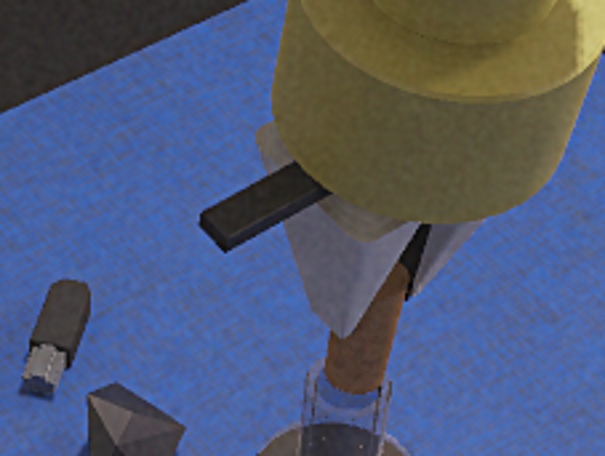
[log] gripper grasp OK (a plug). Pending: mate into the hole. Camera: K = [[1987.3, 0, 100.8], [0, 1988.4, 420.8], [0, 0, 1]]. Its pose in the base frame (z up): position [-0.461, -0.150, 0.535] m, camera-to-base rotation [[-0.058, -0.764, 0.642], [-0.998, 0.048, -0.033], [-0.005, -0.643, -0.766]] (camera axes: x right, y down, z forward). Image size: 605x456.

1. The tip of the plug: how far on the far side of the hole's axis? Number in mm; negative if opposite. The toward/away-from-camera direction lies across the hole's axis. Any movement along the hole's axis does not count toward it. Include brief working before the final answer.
Lower end at (354, 372), hole at (348, 384)
Gap along the axis ≈ 6.8 mm
Pushed straight in, it lands at (352, 388)
Its miss has a component of 3.2 px towards the camera
Scale that way ≈ 2.63 px/mm
Offset = 3.2 / 2.63 = 1.2 mm
=> -1.2
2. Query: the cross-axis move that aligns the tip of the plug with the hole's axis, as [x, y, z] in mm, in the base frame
[1.4, 0.8, 0.0]
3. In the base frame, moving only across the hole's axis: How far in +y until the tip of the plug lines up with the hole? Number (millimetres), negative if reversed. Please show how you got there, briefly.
Move right ≈ -1.1 mm, along [-0.24, -0.97, 0.00]
Move away from the camera ≈ 1.2 mm, along [0.97, -0.24, 0.00]
y: -1.1 × -0.97 + 1.2 × -0.24 = 0.8 mm
=> +0.8
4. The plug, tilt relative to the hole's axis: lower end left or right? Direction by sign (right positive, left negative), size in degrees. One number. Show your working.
Lower end at (354, 372)
20 mm back along its center line: (364, 322)
If it were straight, that would be at (360, 324)
The difference has a component of 3.0 px right
At about 3.66 px/mm, that's 3.0 / 3.66 = 0.8 mm
Its upper end leans asin(0.8 / 20) = 2° that way, so its lower end points left
=> -2
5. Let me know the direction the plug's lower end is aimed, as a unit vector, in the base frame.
[-0.04, 0.05, -1.00]
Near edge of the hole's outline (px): (345, 409)
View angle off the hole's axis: 42°
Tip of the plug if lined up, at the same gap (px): (350, 368)
